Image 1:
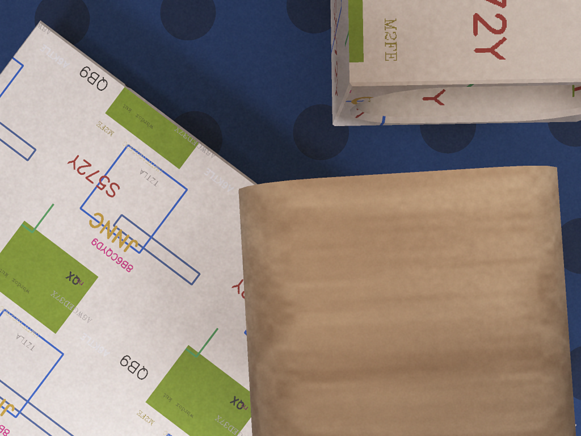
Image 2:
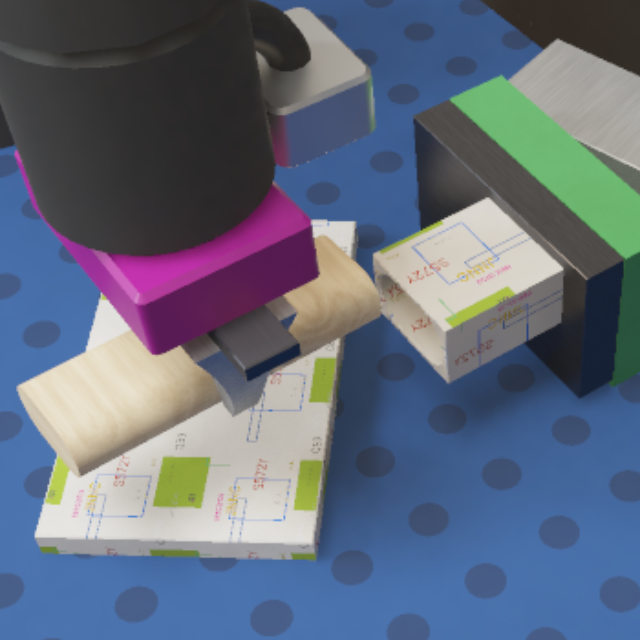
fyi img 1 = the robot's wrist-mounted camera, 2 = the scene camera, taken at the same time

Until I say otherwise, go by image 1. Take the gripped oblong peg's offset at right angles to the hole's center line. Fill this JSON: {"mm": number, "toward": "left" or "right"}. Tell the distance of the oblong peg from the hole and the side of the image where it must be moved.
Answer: {"mm": 13, "toward": "right"}
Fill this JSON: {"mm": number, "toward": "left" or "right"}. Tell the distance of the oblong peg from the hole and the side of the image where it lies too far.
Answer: {"mm": 13, "toward": "left"}
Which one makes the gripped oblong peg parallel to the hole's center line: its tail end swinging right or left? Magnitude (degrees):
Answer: 3° left
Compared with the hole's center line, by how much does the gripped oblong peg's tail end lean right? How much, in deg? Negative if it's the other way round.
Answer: 3
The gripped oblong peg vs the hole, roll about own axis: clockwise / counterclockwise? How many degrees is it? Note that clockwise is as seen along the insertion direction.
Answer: 1° counterclockwise
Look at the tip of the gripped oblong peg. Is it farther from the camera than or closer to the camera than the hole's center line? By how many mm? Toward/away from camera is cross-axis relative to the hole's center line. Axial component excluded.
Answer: 19 mm closer
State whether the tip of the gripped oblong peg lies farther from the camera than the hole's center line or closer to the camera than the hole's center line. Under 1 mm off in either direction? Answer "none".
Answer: closer
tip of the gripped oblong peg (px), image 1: (391, 181)
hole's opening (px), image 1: (484, 107)
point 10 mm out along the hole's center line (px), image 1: (485, 169)
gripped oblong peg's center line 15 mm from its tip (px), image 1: (398, 298)
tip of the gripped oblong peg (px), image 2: (349, 276)
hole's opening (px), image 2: (409, 319)
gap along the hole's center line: 13 mm
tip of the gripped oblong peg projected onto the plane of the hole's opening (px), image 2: (379, 261)
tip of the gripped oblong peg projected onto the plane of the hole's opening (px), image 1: (389, 82)
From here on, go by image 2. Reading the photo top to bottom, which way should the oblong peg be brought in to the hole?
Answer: Toward the bottom
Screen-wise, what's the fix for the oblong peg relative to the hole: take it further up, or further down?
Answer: Take it further down on the screen.
